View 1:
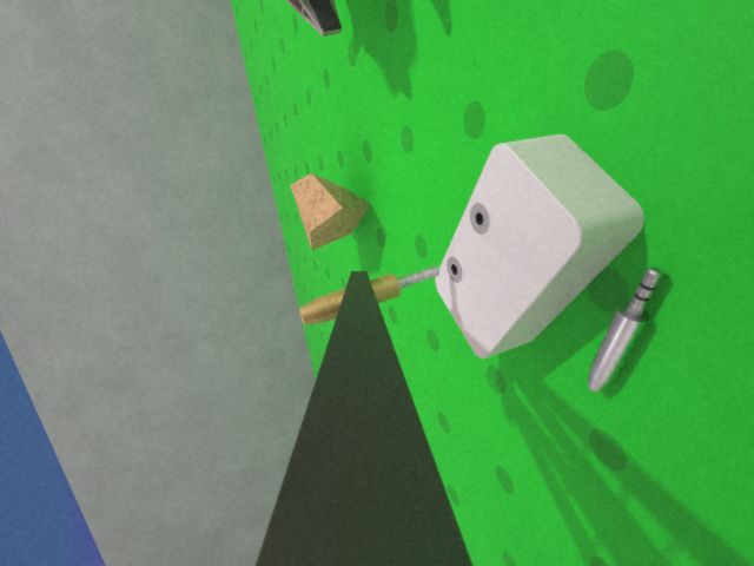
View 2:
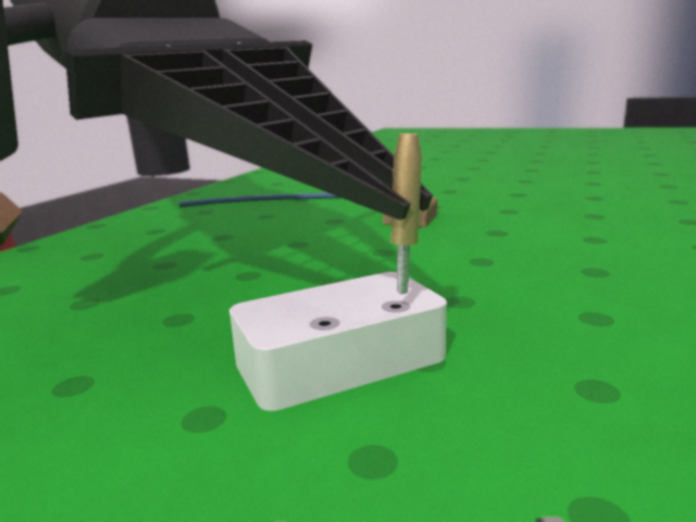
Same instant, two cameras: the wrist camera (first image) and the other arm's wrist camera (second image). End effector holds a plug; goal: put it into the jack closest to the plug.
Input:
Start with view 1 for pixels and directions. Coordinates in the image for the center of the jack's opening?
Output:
(454, 269)
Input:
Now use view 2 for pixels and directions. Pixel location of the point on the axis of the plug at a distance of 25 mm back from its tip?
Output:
(405, 221)
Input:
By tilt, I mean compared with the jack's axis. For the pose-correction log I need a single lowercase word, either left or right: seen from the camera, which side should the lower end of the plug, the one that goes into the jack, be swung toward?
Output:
right
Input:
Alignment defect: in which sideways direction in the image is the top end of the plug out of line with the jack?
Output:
Right
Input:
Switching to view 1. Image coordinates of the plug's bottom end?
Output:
(437, 270)
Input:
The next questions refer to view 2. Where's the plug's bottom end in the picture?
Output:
(402, 293)
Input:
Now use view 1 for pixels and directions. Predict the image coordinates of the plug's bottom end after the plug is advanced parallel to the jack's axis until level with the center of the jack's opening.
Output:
(450, 266)
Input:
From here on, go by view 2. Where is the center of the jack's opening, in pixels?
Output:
(395, 306)
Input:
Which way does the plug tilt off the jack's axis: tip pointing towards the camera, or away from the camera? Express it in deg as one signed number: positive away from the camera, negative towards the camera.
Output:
-3
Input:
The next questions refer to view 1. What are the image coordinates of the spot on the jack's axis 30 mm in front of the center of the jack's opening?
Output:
(382, 289)
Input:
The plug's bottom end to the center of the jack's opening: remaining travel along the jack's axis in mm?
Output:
6 mm
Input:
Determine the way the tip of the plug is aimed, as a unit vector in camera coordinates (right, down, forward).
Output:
[0.91, -0.30, 0.29]
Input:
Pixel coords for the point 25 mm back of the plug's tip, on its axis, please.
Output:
(377, 290)
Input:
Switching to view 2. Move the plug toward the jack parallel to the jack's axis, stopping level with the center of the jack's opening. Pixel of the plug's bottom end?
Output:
(402, 308)
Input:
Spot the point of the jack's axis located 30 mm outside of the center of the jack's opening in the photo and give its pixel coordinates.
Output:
(394, 223)
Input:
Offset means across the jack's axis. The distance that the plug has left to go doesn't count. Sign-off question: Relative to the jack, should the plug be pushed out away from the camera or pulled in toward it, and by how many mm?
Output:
Out away from the camera, 1 mm
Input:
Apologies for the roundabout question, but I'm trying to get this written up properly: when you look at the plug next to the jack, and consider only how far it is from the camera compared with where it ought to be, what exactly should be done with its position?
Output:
Move it farther from the camera
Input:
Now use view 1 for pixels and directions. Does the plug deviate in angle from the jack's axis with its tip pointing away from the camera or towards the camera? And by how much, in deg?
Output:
3 degrees towards
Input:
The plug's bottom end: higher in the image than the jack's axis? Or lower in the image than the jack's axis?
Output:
Higher
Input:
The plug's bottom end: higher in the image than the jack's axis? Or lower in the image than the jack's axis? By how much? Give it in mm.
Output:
1 mm higher
